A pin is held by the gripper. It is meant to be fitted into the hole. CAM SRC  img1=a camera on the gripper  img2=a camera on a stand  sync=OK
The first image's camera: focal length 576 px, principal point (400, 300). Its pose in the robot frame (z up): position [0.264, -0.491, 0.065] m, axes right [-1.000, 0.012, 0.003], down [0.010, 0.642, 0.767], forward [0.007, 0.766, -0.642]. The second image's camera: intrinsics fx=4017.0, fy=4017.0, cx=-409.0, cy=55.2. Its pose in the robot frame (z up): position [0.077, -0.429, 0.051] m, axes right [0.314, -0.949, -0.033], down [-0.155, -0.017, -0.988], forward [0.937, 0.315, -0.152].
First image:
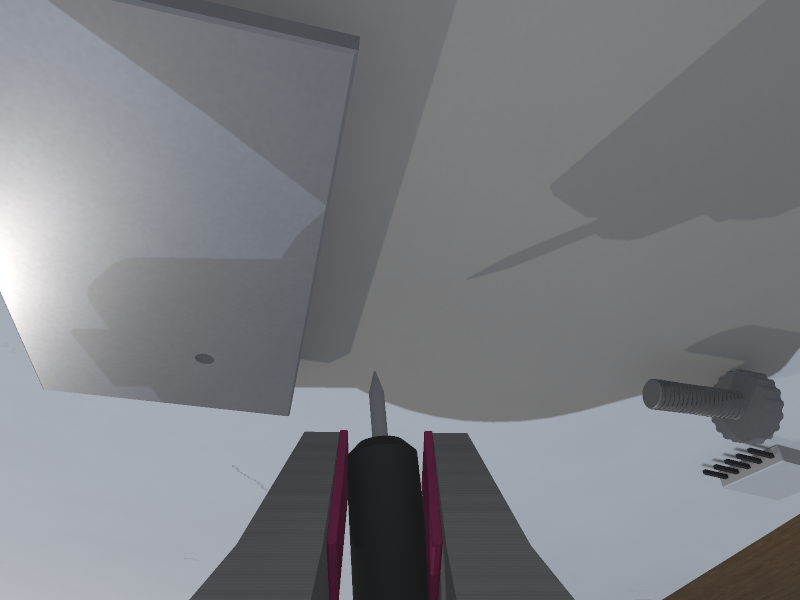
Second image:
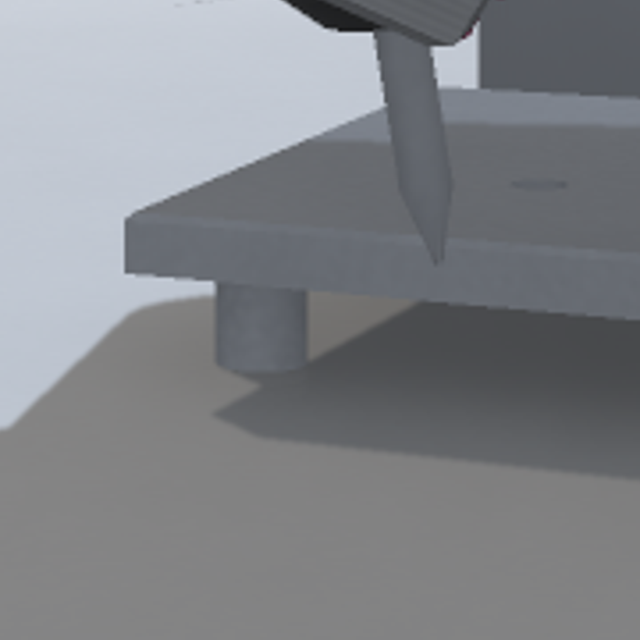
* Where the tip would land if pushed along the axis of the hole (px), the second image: (438, 295)
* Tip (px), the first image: (374, 371)
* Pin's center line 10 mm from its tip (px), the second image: (406, 63)
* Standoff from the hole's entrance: 1.5 mm

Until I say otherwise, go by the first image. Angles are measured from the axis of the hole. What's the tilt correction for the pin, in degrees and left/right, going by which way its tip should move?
7.1° right

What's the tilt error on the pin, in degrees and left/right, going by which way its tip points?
7.1° left

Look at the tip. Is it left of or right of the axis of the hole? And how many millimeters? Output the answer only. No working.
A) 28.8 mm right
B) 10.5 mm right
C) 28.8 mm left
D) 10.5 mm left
A

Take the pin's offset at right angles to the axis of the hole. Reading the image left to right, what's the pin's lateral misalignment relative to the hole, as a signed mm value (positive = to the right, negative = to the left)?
+28.8 mm
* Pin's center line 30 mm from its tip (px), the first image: (390, 560)
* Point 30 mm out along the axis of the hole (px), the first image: (157, 540)

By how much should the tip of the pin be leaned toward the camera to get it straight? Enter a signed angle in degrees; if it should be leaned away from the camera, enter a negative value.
-6.7°
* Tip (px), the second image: (438, 264)
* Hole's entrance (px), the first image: (204, 358)
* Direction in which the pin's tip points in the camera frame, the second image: [0.20, 0.96, 0.19]
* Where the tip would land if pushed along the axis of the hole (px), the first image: (374, 364)
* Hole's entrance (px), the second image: (539, 184)

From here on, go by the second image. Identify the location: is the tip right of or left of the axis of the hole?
Left

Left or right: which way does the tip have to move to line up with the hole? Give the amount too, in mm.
Right, 5.0 mm

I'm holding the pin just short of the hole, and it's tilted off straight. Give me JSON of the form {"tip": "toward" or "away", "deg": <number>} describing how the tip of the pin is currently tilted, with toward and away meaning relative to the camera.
{"tip": "away", "deg": 4.6}
